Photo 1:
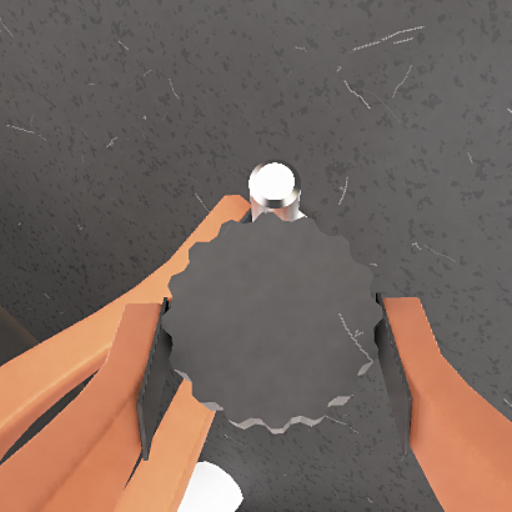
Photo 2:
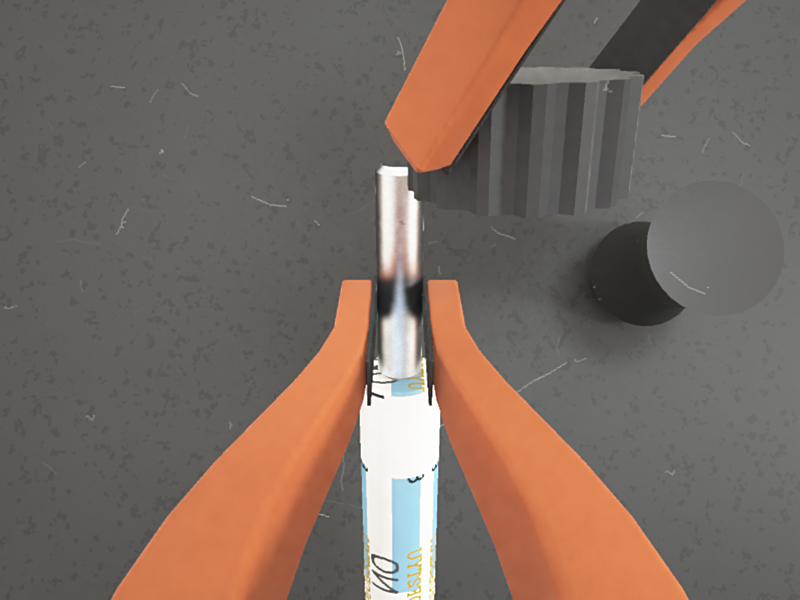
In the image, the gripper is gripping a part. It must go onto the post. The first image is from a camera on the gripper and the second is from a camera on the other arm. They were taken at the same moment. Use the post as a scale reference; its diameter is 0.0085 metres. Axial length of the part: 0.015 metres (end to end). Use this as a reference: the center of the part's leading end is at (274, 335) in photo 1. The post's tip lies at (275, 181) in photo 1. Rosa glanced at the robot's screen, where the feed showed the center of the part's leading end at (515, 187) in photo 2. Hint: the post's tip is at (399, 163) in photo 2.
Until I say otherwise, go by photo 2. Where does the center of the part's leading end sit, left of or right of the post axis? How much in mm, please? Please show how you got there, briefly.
Leading end at (515, 187), post at (399, 163)
Gap along the axis ≈ 0.5 mm
Pushed straight on, it lands at (515, 191)
Its miss has a component of 115.2 px right
Scale that way ≈ 6.43 px/mm
Offset = 115.2 / 6.43 = 17.9 mm
Final answer: right, 17.9 mm

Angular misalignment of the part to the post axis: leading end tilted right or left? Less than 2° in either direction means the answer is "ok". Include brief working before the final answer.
Leading end at (515, 187)
10 mm back along its center line: (519, 114)
If it were straight, that would be at (520, 114)
The difference has a component of 1.7 px left
At about 7.49 px/mm, that's 1.7 / 7.49 = 0.2 mm
Its tail end leans asin(0.2 / 10) = 1° that way, so its leading end points right
Final answer: ok

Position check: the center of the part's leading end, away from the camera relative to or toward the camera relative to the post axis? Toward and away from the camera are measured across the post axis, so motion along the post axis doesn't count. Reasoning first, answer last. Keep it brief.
Photo 2: leading end at (515, 187), post at (399, 163)
Photo 1: leading end at (274, 335), post at (275, 181)
Let g be the gap along the axis, d the offset away from photo 2's camera, and s the offset to the right in photo 2
s ≈ 17.9 mm
In photo 2 it looks -3.3 mm out along the axis: 0.98 g + 0.19 d - 0.02 s = -3.3
In photo 1 it looks -0.1 mm across the axis (right is positive): 0.71 d + 0.71 s = -0.1
Solving: g = 0.5 mm, d = -18.0 mm
Final answer: toward

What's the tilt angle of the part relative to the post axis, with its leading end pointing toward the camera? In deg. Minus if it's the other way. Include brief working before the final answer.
Leading end at (515, 187)
10 mm back along its center line: (519, 114)
If it were straight, that would be at (520, 114)
The difference has a component of 0.0 px toward the camera
At about 1.16 px/mm, that's 0.0 / 1.16 = 0.0 mm
Its tail end leans asin(0.0 / 10) = 0° that way
Final answer: 0

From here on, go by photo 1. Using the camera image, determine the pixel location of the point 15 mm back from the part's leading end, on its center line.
(271, 317)

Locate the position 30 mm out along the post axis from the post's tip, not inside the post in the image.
(275, 98)

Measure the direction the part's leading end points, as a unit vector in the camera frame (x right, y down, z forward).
[0.02, 0.18, 0.98]

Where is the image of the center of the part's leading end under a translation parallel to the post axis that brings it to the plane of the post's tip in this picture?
(274, 336)

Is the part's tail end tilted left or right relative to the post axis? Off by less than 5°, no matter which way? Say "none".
none
